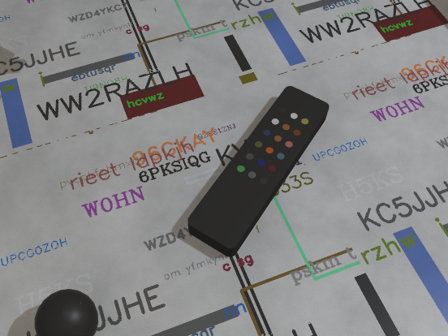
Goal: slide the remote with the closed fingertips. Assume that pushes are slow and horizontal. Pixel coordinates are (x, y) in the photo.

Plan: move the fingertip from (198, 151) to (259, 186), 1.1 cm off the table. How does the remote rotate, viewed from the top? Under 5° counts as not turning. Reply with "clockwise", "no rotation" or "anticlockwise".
anticlockwise
